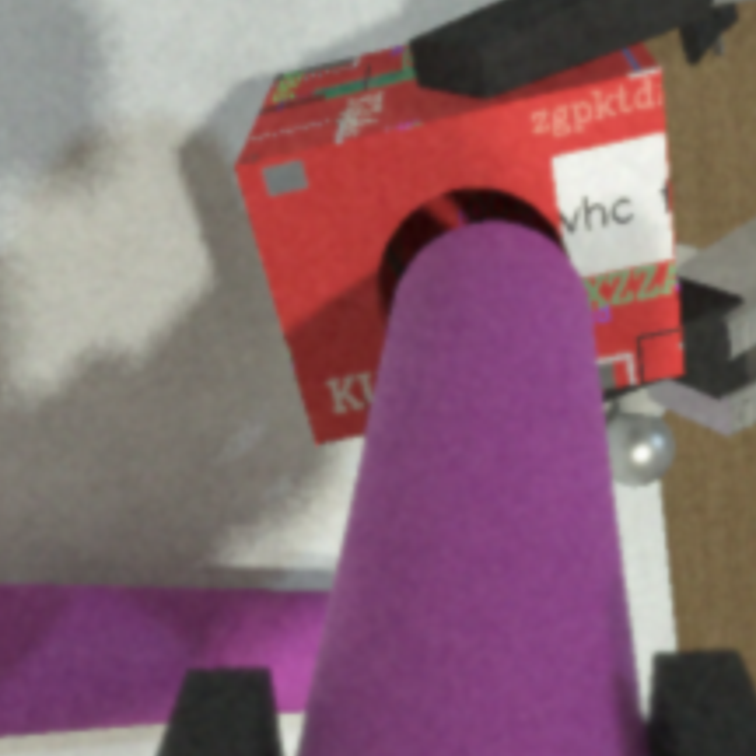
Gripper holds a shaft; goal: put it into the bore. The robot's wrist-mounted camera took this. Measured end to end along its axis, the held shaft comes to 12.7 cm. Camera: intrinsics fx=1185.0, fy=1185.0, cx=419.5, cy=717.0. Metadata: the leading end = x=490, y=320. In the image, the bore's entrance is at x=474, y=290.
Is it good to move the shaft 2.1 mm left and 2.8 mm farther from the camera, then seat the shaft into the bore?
No. That move goes the wrong way. Tilt the shaft's tail end 3.2° right, pivoting on its leading end. Move the shaft 2.1 mm left and 2.8 mm closer to the camera. Then guide it straight in.
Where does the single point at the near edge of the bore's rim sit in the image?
x=464, y=187
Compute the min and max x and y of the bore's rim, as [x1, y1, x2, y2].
[376, 186, 573, 384]
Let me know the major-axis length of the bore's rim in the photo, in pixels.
200 px
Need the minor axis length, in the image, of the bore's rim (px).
194 px
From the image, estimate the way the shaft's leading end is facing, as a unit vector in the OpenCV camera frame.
[0.06, -0.63, 0.77]
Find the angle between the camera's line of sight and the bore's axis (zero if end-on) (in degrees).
19.8°
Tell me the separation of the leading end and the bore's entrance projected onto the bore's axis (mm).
5.6 mm
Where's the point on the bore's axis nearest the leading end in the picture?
x=475, y=304
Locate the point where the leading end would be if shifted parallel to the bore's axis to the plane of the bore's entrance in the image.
x=489, y=307
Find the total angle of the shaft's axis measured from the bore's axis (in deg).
3.3°
